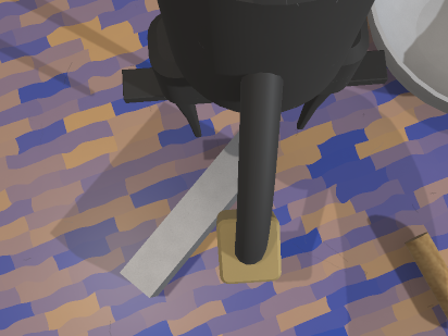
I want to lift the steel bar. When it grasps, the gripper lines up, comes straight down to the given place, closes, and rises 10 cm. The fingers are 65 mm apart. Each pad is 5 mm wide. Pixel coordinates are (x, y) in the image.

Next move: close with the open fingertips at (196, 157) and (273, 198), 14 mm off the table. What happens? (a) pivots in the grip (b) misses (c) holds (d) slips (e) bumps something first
a
